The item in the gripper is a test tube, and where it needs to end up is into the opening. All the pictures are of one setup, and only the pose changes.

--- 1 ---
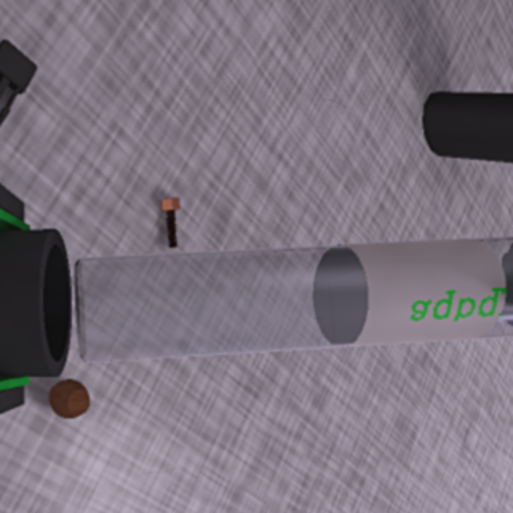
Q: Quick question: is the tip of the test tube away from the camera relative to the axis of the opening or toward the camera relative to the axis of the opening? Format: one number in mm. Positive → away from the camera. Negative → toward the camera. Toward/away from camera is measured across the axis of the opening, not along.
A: -1.2

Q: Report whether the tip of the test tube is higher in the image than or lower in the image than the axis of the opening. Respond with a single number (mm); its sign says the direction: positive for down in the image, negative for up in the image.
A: 1.8

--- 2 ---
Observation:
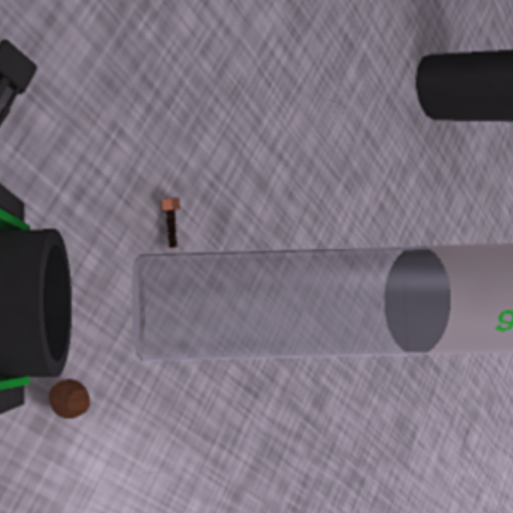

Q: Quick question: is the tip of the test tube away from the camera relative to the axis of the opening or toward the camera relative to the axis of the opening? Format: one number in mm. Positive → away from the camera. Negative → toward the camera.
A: -1.5

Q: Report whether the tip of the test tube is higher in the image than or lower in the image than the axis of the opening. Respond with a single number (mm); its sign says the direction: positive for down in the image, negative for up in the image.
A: 1.1

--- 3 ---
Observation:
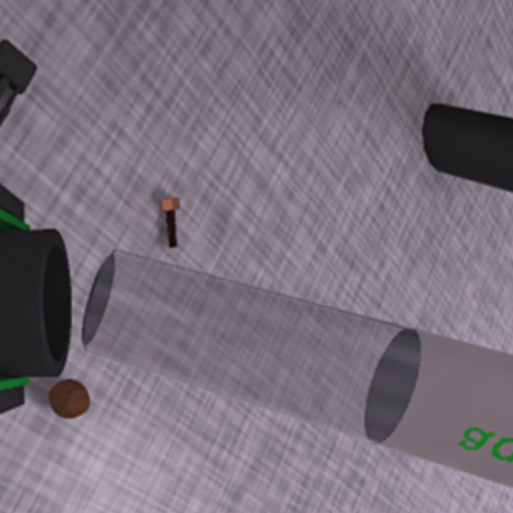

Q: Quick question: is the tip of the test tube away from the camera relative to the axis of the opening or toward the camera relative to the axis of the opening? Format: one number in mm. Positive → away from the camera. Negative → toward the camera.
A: -2.6

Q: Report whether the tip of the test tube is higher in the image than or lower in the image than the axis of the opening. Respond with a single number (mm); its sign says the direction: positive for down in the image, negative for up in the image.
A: -0.7

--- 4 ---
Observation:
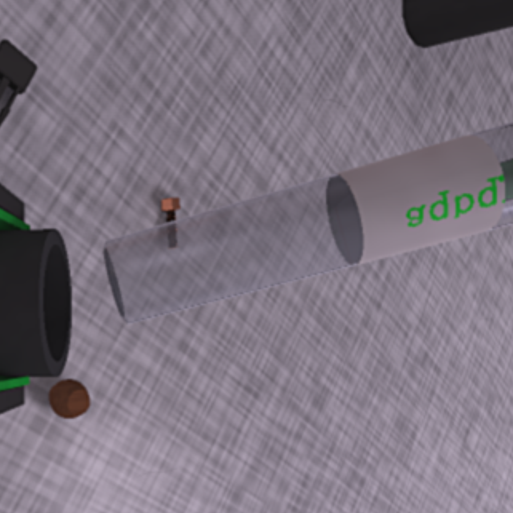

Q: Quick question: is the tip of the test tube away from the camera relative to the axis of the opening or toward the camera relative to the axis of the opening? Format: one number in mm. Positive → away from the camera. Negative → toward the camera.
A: 27.3

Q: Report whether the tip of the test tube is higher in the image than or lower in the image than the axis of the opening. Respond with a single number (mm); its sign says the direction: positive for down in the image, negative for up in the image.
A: -4.8

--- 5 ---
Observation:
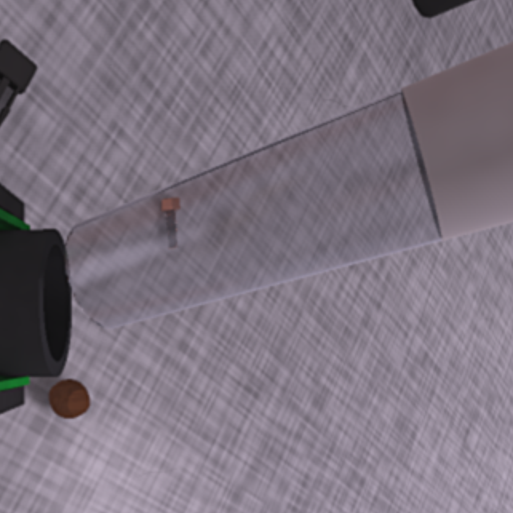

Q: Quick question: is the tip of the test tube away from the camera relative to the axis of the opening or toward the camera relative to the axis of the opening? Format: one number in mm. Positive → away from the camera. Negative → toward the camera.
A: -5.0

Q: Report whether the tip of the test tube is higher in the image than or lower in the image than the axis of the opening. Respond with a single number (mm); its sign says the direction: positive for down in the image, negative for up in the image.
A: -6.0
